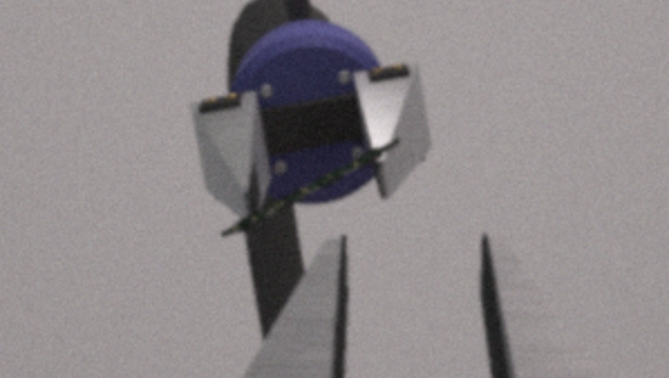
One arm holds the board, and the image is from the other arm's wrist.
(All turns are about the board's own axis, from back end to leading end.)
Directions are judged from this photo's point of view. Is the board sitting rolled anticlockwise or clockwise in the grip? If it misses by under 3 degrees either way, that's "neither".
Anticlockwise
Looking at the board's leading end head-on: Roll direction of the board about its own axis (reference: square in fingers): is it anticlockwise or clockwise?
Anticlockwise
